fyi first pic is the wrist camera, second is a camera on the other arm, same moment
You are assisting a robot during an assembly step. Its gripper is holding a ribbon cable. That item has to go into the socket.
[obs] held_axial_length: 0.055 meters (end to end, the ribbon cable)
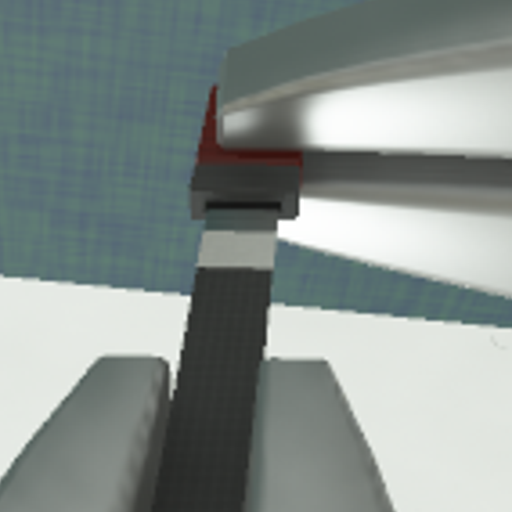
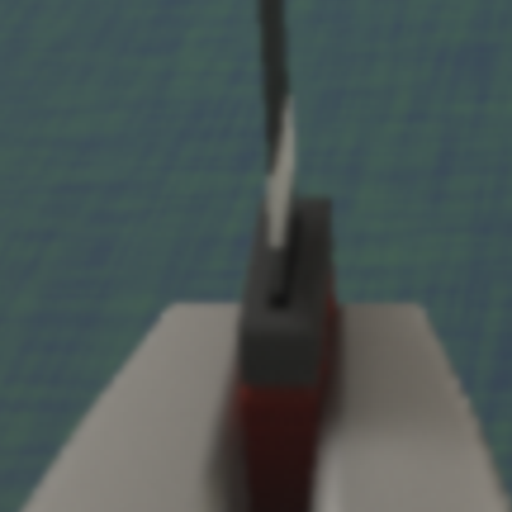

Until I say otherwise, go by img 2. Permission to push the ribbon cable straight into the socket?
Yes. It's lined up and straight, so slide it straight in.

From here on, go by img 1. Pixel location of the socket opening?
(243, 206)

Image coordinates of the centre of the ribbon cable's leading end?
(243, 211)

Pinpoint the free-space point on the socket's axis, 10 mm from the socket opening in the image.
(235, 264)

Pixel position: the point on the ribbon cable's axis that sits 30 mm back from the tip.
(214, 414)

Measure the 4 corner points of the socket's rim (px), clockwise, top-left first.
(205, 202), (281, 203), (281, 211), (206, 210)

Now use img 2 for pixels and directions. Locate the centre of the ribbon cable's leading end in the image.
(285, 247)

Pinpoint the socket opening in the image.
(286, 257)

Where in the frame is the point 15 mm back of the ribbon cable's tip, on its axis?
(275, 70)

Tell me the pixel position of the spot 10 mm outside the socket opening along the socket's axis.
(279, 142)

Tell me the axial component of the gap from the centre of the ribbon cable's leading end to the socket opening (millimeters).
0.9 mm

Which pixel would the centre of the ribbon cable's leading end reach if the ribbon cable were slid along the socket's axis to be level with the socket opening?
(286, 257)

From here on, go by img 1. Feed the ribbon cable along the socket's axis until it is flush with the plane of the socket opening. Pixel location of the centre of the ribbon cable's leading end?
(243, 206)

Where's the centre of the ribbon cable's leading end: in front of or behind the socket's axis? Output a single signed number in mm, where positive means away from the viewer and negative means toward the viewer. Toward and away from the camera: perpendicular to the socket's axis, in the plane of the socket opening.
0.0
